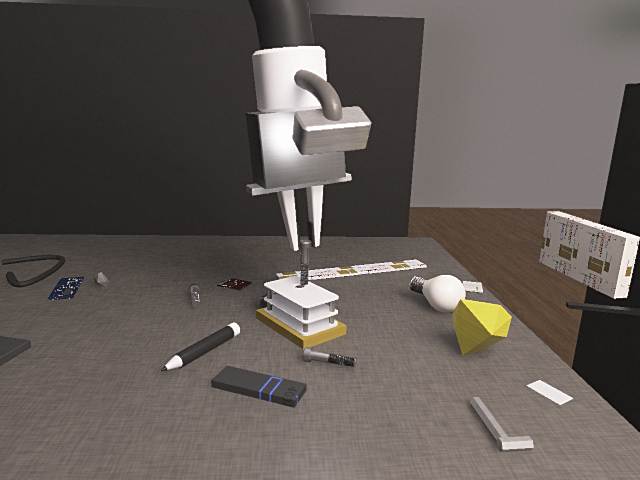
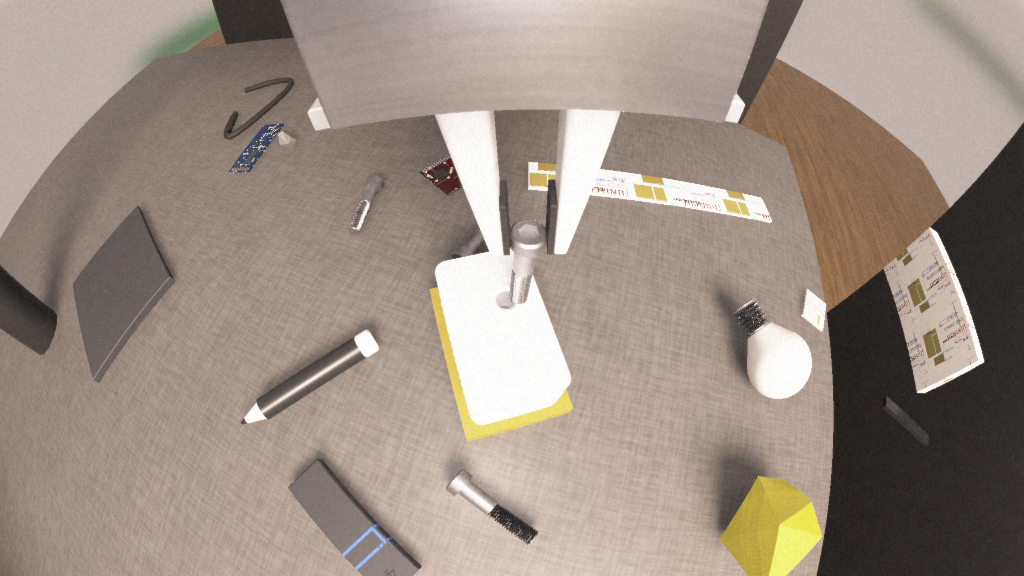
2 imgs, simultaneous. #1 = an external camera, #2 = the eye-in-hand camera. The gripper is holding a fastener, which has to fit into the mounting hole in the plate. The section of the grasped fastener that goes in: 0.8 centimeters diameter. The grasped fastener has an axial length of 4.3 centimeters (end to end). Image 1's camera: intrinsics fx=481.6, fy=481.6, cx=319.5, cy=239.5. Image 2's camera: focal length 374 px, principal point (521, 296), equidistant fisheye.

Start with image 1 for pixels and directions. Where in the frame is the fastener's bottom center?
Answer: (304, 284)
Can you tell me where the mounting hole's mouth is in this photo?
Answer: (299, 285)
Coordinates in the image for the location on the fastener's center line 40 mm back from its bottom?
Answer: (305, 244)
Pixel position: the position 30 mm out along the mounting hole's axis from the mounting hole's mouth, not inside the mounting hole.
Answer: (299, 255)
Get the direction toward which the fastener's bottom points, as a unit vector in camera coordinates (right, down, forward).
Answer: [-0.03, 0.96, 0.27]
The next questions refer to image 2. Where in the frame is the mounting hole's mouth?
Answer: (506, 298)
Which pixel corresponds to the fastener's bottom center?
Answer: (518, 297)
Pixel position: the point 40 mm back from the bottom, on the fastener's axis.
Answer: (528, 238)
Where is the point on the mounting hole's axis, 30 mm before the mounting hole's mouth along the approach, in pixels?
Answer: (510, 257)
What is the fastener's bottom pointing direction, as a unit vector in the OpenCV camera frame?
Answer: [-0.09, 0.48, 0.87]
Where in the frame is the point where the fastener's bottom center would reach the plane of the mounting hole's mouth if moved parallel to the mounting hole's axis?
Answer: (518, 298)
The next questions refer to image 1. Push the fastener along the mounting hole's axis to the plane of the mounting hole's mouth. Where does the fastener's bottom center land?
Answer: (304, 285)
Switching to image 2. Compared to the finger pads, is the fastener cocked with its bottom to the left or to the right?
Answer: Left
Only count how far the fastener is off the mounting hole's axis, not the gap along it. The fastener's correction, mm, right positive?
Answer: -5.0 mm
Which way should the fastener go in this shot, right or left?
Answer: It should go left.
